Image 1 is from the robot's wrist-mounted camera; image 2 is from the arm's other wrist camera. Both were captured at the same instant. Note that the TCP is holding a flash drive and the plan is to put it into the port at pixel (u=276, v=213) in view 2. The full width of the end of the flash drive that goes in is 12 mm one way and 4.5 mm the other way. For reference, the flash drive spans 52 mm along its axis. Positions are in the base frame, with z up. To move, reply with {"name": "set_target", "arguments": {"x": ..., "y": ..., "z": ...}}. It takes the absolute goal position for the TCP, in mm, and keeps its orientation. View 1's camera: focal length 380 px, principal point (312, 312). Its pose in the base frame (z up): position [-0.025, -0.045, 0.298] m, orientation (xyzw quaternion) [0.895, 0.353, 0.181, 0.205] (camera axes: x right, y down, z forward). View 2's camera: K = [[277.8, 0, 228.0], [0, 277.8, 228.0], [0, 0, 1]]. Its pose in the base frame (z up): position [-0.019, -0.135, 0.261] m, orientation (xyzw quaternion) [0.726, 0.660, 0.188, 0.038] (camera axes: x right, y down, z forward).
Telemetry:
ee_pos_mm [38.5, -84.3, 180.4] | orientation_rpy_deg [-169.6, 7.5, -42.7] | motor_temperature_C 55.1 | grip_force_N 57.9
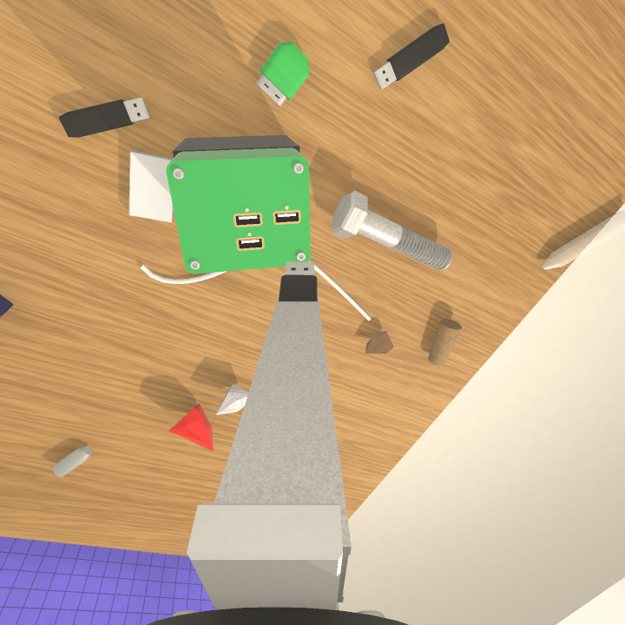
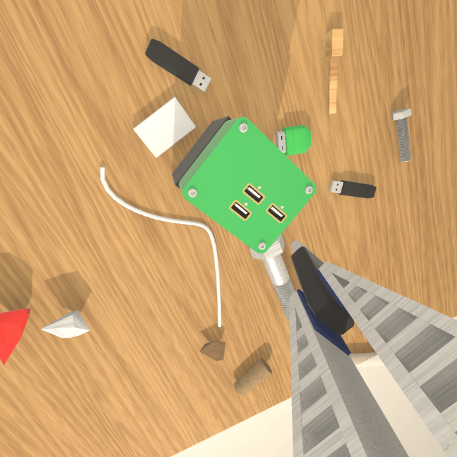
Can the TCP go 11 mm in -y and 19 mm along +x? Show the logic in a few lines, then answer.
Now at [38.5, -84.3, 180.4]
Move by [19.0, -11.0, 0.0]
x: 38.5 + 19.0 = 57.5
y: -84.3 - 11.0 = -95.3
z: 180.4 + 0.0 = 180.4
Answer: {"name": "set_target", "arguments": {"x": 57.5, "y": -95.3, "z": 180.4}}
